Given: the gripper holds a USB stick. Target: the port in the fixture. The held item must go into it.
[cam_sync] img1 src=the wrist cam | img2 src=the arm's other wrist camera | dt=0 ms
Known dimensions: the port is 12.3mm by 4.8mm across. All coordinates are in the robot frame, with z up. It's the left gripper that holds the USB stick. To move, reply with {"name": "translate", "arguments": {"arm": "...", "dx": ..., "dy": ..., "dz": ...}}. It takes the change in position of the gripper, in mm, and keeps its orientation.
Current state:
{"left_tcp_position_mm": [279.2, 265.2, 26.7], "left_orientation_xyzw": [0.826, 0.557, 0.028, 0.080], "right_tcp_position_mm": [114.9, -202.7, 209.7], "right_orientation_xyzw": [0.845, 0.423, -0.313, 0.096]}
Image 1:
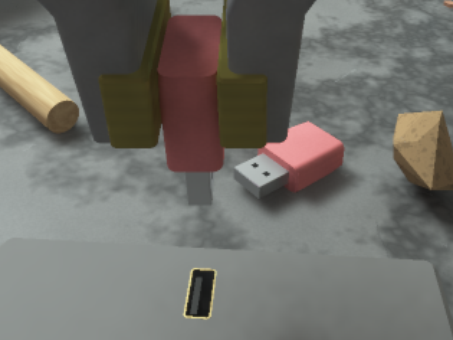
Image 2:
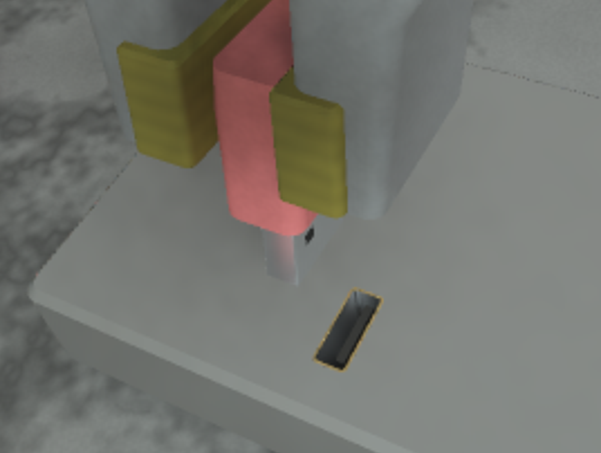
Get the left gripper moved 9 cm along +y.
{"name": "translate", "arguments": {"arm": "left", "dx": 0.0, "dy": 90.0, "dz": 0.0}}

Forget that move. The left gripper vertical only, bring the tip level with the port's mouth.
{"name": "translate", "arguments": {"arm": "left", "dx": 0.0, "dy": 0.0, "dz": -25.7}}
